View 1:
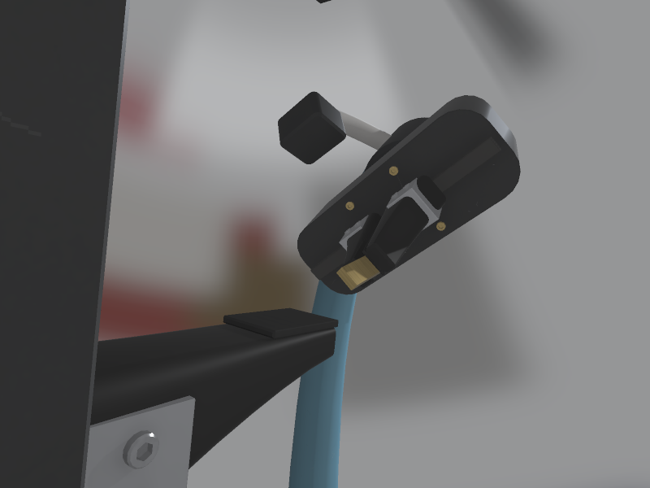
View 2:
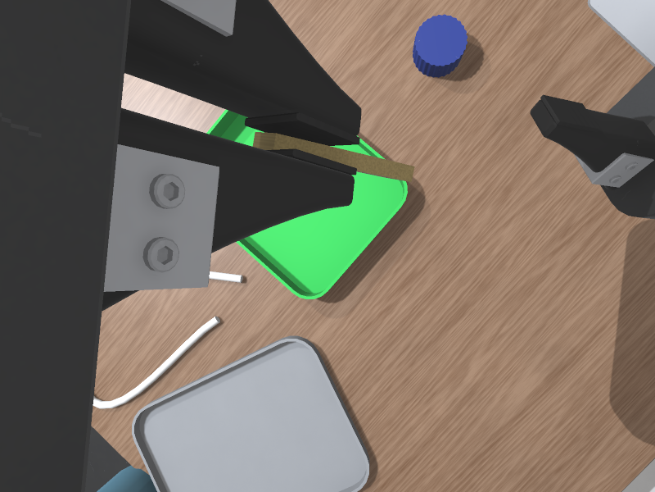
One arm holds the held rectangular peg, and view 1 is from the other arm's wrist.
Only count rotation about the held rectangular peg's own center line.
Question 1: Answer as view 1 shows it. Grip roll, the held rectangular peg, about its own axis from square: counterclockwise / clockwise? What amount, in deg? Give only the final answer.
counterclockwise, 9 degrees
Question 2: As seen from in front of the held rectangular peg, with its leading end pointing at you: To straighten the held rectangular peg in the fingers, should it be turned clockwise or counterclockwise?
clockwise
